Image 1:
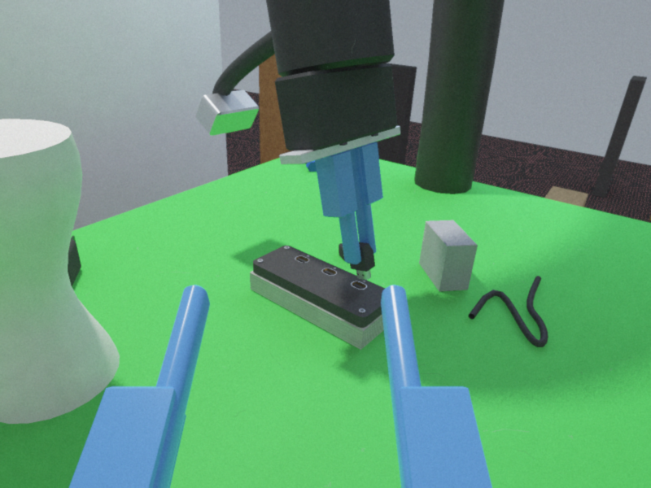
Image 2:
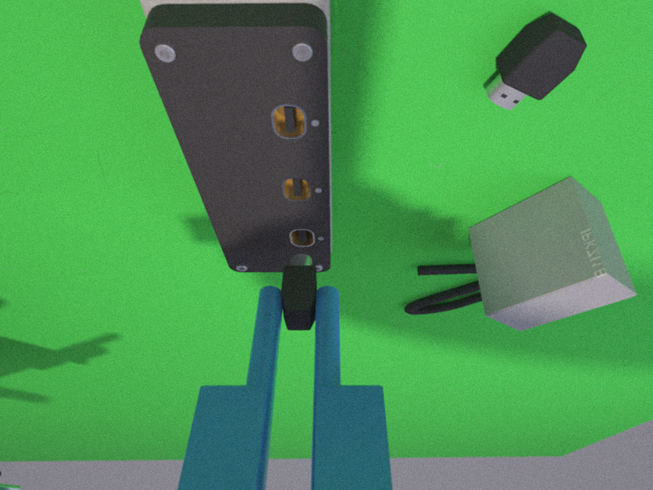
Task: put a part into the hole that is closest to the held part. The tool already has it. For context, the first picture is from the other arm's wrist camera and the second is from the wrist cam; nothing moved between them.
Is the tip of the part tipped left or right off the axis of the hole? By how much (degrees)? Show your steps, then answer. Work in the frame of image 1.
Tip at (364, 277)
20 mm back along its center line: (360, 251)
If it were straight, that would be at (366, 253)
The difference has a component of 5.9 px left
At about 1.42 px/mm, that's 5.9 / 1.42 = 4.2 mm
Its rear end leans asin(4.2 / 20) = 12° that way, so its tip points right
So: 12 deg right
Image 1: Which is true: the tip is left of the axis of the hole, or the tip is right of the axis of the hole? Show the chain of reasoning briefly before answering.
Tip at (364, 277), hole at (358, 285)
Gap along the axis ≈ 8.6 mm
Pushed straight in, it lands at (363, 287)
Its miss has a component of 4.4 px right
Scale that way ≈ 1.37 px/mm
Offset = 4.4 / 1.37 = 3.2 mm
So: Right
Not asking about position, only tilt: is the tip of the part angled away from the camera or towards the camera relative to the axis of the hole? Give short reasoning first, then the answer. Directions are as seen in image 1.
Tip at (364, 277)
20 mm back along its center line: (360, 251)
If it were straight, that would be at (366, 253)
The difference has a component of 1.9 px away from the camera
At about 0.67 px/mm, that's 1.9 / 0.67 = 2.8 mm
Its rear end leans asin(2.8 / 20) = 8° that way, so its tip points towards the camera
So: Towards
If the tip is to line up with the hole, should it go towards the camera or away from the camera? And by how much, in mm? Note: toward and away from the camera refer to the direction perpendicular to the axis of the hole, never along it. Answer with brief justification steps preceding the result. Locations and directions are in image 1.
Image 1: tip at (364, 277), hole at (358, 285)
Image 2: tip at (301, 263), hole at (302, 238)
Let g be the gap along the axis, d the offset away from image 1's camera, and s the offset to the right in image 1
s ≈ 3.2 mm
In image 1 it looks 6.0 mm out along the axis: 0.84 g + 0.53 d = 6.0
In image 2 it looks 9.3 mm out along the axis: 0.84 g - 0.33 d + 0.43 s = 9.3
Solving: g = 8.6 mm, d = -2.2 mm
So: 2.2 mm away
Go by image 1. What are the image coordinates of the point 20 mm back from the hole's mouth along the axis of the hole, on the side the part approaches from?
(361, 261)
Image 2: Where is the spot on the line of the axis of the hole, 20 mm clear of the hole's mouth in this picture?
(300, 287)
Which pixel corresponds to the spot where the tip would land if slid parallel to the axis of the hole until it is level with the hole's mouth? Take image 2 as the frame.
(302, 243)
